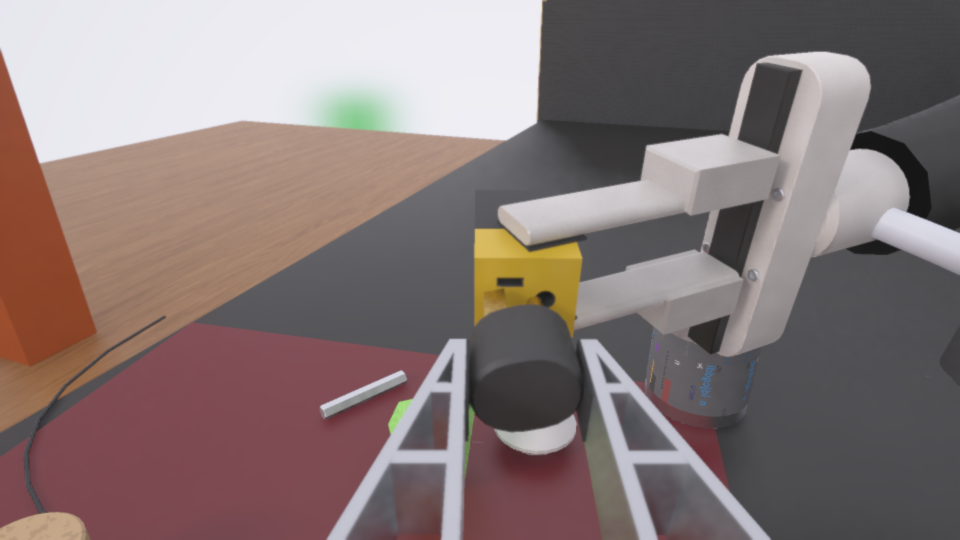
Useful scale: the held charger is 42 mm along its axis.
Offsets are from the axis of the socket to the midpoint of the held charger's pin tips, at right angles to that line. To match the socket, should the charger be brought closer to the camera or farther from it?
Closer
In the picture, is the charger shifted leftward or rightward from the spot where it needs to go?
It's shifted leftward.
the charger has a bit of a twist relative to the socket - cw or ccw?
ccw
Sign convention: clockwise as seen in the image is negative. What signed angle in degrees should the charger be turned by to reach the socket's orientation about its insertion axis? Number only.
-13
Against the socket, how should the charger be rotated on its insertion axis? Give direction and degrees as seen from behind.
Clockwise 13°
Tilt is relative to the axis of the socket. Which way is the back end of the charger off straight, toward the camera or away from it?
Toward the camera, by 3°.
